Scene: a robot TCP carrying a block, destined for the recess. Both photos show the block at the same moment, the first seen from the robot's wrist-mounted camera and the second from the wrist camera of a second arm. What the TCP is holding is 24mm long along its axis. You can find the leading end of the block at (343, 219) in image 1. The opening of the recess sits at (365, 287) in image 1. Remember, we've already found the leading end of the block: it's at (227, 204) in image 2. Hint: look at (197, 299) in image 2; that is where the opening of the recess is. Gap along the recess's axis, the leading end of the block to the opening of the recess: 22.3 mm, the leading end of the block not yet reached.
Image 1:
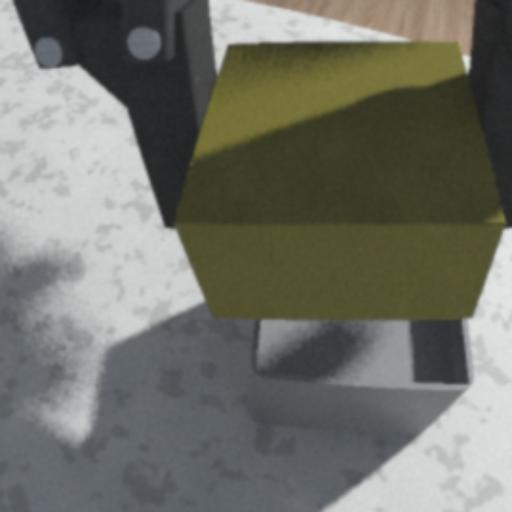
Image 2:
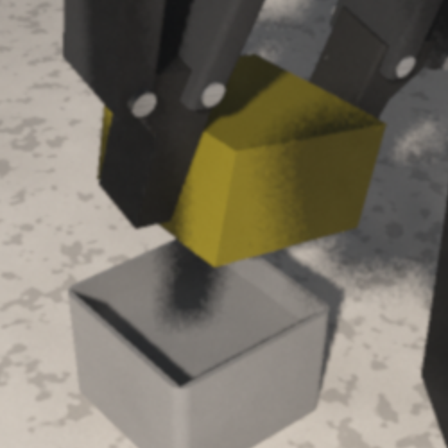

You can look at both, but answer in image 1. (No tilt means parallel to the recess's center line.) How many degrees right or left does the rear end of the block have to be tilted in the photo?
10° right.
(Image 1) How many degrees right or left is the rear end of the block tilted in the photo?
10° left.
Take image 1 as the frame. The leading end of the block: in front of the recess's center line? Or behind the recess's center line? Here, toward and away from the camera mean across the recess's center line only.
In front
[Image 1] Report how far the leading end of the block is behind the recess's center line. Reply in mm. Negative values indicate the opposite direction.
-2
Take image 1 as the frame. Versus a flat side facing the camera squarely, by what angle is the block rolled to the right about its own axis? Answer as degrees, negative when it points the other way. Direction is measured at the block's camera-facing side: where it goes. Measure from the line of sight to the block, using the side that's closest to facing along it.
-2
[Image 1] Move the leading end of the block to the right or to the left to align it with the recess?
Right
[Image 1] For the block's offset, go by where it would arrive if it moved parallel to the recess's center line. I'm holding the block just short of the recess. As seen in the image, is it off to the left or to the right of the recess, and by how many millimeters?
To the left, 8 mm
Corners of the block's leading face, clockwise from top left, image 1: (245, 142), (444, 141), (472, 319), (213, 318)
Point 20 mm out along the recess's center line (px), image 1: (386, 232)
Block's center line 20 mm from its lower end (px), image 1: (341, 136)
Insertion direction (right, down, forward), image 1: [-0.18, 0.65, 0.74]
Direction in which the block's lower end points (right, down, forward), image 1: [0.01, 0.67, 0.74]
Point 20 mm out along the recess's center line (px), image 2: (197, 226)
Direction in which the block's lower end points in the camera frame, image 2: [-0.15, 0.79, 0.60]
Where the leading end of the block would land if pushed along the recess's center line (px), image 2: (225, 285)
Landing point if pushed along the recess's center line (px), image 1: (325, 284)
